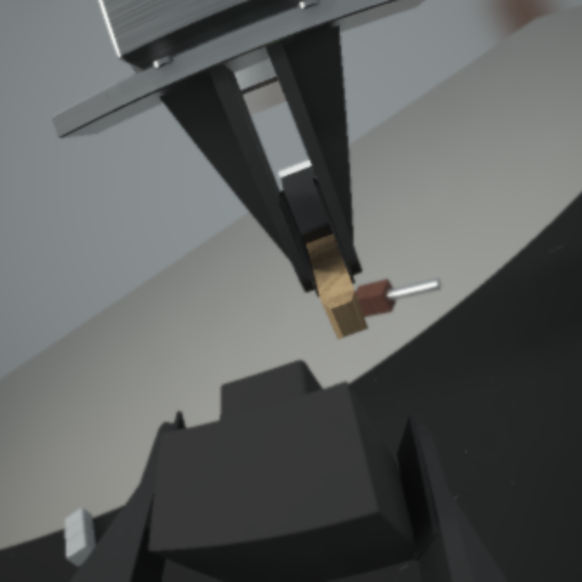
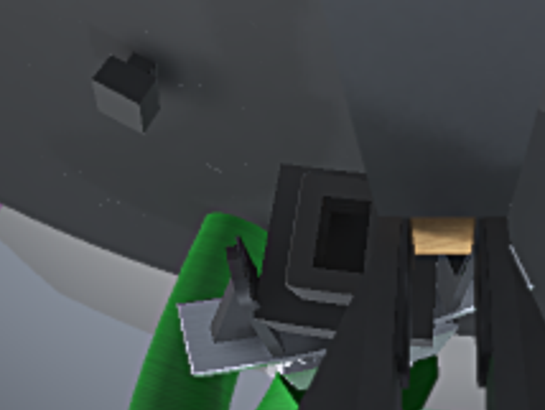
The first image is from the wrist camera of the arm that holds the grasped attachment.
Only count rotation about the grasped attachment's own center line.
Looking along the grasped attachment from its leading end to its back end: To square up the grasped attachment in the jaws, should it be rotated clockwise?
No
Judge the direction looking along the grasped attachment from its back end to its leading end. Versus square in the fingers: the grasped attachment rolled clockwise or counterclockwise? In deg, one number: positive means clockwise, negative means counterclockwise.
-23
